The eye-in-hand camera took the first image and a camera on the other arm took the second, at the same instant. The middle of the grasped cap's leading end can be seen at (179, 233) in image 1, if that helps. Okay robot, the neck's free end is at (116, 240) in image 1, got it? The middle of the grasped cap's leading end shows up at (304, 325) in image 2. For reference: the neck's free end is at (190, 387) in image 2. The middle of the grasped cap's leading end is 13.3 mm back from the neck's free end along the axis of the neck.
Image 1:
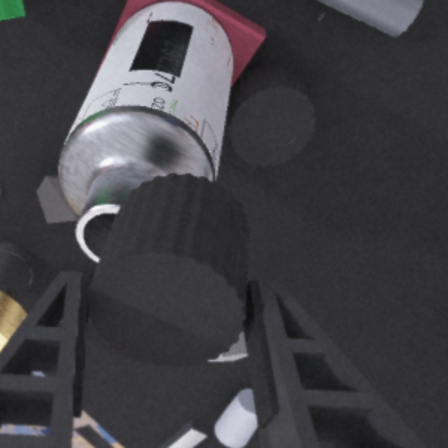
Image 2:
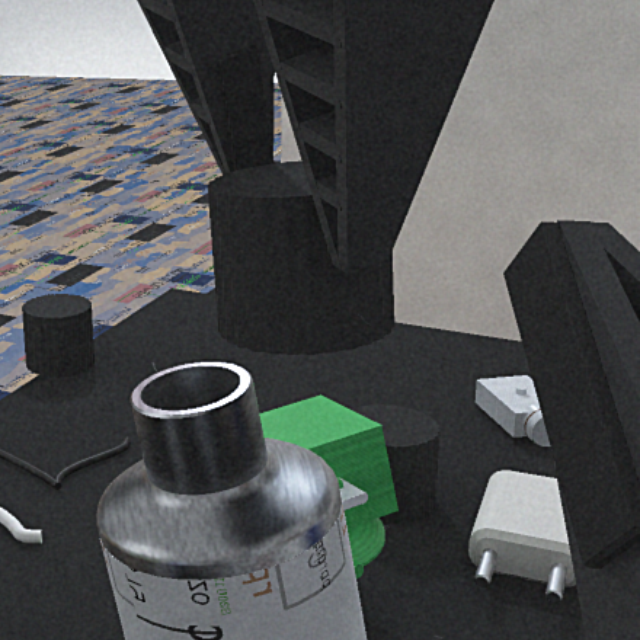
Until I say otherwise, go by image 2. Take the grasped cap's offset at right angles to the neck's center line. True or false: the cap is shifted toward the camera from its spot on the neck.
True

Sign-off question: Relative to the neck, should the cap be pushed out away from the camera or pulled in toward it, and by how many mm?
Out away from the camera, 9.6 mm

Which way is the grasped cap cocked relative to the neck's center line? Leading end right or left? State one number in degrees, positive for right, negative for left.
-7

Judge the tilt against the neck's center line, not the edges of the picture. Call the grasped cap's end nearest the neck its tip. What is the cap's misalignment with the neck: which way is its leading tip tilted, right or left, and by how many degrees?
Left, 7 degrees
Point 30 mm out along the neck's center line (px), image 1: (92, 317)
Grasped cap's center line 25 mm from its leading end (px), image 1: (165, 300)
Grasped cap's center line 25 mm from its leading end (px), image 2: (297, 201)
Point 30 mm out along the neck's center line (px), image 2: (161, 255)
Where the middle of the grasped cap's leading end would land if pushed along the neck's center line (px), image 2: (315, 386)
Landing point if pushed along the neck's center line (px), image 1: (186, 199)

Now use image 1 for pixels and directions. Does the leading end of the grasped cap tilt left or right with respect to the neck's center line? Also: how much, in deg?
Right, 1°
